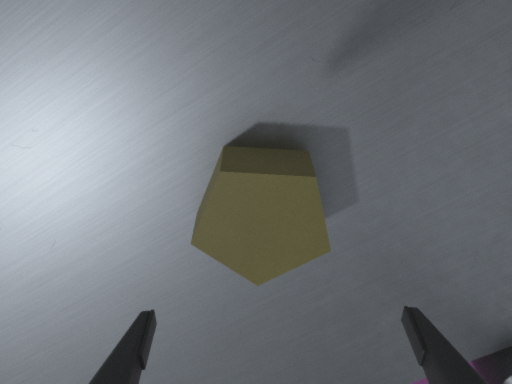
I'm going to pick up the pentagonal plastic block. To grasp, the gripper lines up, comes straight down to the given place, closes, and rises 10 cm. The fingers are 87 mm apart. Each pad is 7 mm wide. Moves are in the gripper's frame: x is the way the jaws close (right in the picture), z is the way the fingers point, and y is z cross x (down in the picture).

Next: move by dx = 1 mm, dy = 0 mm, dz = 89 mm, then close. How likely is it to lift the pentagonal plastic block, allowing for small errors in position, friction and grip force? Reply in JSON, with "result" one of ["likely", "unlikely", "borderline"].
{"result": "borderline"}

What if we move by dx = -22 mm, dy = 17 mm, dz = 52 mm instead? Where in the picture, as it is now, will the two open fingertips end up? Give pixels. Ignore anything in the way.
[135, 260] and [317, 258]

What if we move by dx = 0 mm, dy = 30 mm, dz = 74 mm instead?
[189, 252] and [350, 250]

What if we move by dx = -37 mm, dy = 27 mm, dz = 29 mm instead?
[93, 312] and [289, 309]

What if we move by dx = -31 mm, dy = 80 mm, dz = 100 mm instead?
[154, 288] and [288, 286]

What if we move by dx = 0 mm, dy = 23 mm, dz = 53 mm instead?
[183, 267] and [360, 264]

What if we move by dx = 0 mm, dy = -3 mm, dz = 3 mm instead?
[156, 303] and [400, 300]

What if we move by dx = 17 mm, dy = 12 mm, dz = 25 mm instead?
[212, 290] and [419, 287]
